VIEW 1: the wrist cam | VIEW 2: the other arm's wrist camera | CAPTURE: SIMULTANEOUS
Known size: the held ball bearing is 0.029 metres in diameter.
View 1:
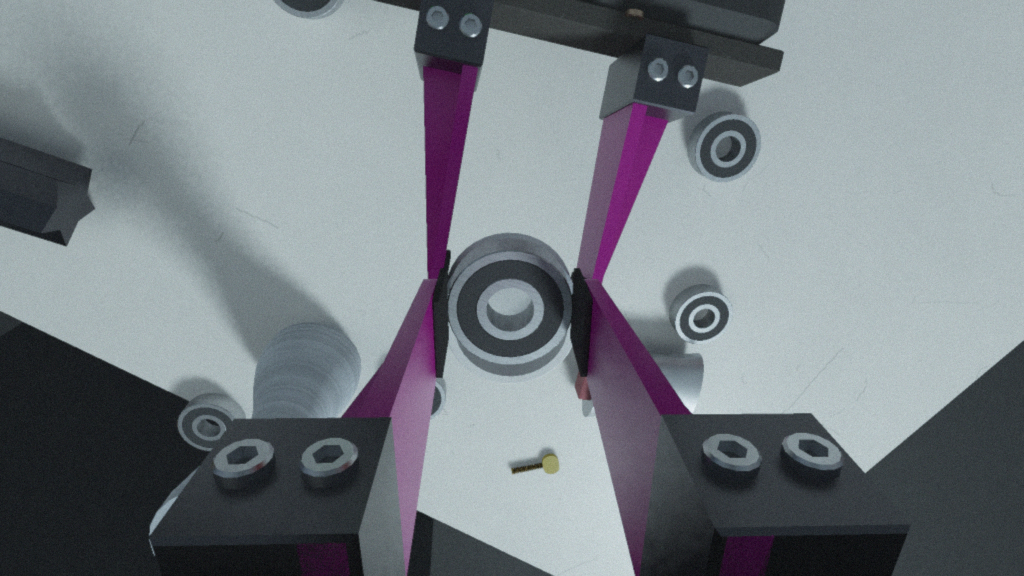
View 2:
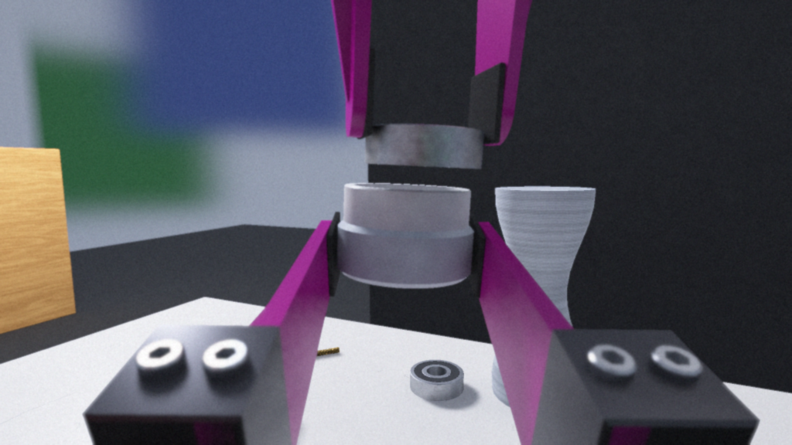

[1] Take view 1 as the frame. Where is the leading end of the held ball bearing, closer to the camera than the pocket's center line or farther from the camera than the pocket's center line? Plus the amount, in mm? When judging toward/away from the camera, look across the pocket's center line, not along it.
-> Closer, 11.9 mm
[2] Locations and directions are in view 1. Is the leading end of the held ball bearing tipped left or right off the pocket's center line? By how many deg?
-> 0°
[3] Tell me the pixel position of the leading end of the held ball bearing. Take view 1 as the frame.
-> (509, 294)
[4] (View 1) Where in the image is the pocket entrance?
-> (511, 327)
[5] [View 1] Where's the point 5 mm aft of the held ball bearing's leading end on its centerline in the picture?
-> (509, 303)
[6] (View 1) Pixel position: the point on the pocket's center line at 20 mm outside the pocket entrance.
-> (514, 366)
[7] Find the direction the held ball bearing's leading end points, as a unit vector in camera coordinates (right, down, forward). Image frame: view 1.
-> [-0.03, -0.38, 0.92]
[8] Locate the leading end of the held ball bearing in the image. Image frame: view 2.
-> (422, 166)
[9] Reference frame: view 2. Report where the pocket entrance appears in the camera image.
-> (407, 186)
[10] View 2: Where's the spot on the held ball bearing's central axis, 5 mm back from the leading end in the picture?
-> (423, 145)
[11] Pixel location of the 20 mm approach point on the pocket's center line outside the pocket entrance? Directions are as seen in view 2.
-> (411, 113)
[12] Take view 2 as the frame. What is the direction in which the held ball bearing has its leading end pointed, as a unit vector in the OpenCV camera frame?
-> [-0.05, 0.99, 0.13]
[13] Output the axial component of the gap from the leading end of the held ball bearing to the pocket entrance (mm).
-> 5.8 mm
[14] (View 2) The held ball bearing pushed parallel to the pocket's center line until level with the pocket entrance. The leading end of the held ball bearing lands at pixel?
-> (421, 189)
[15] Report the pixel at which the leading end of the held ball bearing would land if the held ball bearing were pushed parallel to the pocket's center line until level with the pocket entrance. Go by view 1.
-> (508, 285)
